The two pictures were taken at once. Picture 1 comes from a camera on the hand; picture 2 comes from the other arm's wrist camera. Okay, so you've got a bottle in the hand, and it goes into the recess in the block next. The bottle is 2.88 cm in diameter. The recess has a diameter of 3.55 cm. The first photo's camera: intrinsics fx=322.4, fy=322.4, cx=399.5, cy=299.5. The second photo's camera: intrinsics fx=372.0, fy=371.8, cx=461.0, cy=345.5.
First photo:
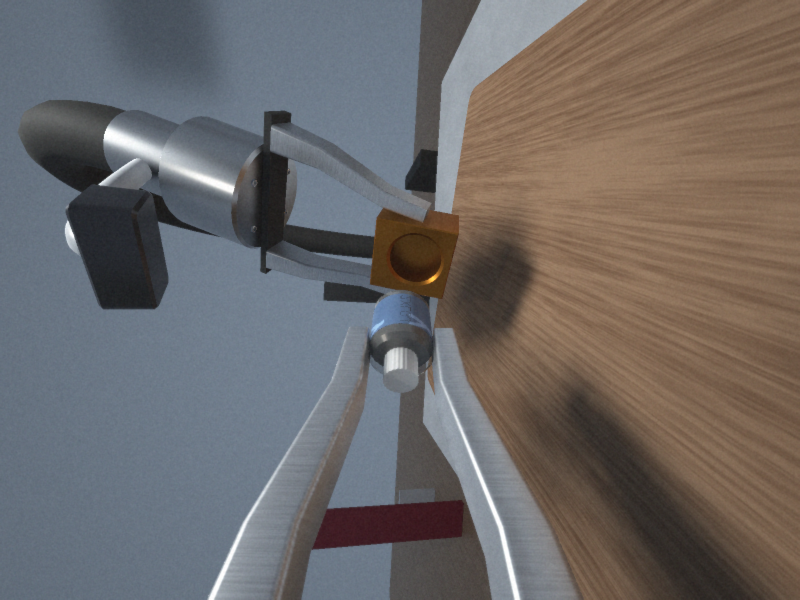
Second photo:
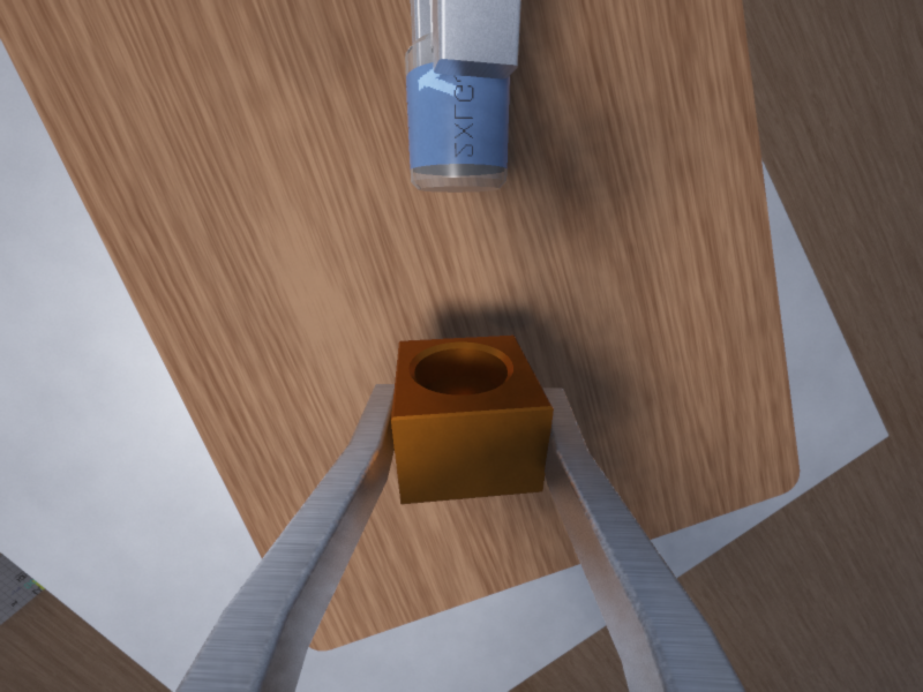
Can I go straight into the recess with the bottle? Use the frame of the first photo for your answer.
No. Tilt the bottle's back end 8° left, pivoting on its leading end. Then push it straight in.
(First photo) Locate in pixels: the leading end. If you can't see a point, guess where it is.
(401, 311)
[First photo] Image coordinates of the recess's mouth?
(414, 260)
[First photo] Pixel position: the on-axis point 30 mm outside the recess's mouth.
(409, 282)
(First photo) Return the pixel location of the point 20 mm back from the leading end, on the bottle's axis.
(401, 336)
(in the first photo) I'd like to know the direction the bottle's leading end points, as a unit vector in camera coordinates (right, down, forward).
[0.01, -0.56, 0.83]
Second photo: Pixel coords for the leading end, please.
(458, 189)
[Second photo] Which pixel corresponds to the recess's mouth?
(461, 365)
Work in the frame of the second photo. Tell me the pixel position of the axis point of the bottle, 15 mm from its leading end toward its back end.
(458, 133)
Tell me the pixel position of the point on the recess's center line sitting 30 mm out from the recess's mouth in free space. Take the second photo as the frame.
(460, 289)
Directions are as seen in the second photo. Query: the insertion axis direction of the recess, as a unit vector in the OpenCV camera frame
[0.01, 0.89, 0.46]
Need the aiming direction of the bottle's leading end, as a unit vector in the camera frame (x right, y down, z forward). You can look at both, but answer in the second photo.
[0.01, 0.95, 0.32]
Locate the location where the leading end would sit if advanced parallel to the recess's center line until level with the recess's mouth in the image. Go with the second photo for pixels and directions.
(460, 364)
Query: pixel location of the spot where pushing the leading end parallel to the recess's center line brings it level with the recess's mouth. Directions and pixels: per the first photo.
(415, 260)
